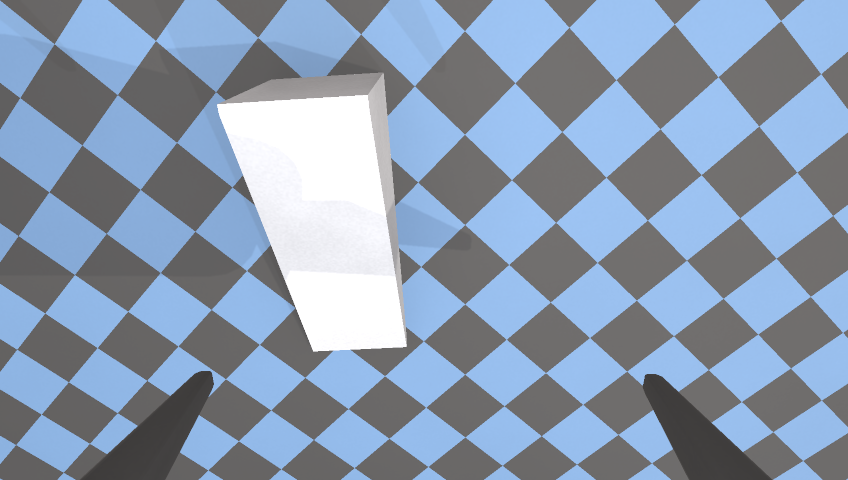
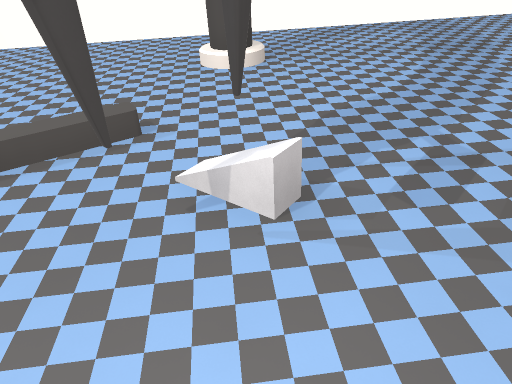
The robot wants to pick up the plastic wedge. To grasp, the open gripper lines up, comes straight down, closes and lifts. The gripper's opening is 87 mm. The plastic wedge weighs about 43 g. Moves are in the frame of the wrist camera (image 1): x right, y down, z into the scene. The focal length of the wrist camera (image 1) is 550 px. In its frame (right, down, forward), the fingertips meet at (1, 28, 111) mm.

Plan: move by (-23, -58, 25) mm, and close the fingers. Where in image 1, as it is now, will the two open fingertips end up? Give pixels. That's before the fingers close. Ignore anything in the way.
(159, 119) and (510, 120)

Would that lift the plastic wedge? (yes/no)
yes

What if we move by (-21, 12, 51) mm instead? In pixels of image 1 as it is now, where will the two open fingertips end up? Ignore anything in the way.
(207, 374) and (501, 376)

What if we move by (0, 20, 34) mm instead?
(262, 420) and (592, 422)

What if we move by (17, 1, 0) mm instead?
(296, 381) and (728, 384)
